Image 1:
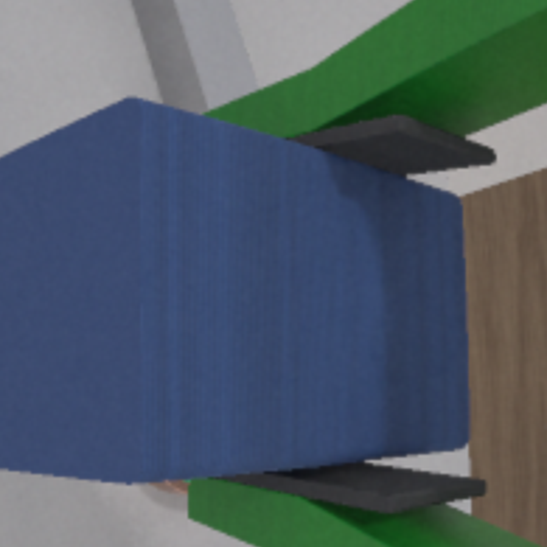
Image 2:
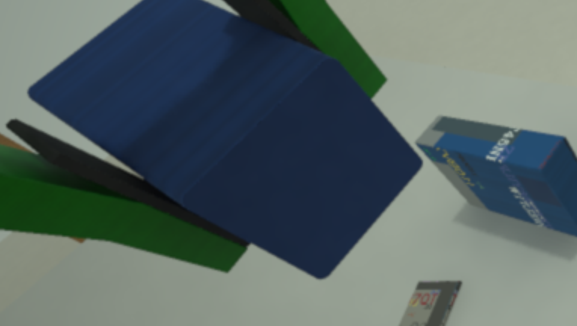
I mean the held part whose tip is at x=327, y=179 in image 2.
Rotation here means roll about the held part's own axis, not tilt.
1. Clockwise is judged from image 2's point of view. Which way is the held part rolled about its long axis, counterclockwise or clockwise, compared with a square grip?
Clockwise
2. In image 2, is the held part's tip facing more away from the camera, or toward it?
Toward
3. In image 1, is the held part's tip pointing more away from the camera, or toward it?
Away
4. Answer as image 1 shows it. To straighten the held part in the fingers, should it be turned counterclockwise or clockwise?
Clockwise
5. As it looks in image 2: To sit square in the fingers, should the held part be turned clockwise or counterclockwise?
Counterclockwise
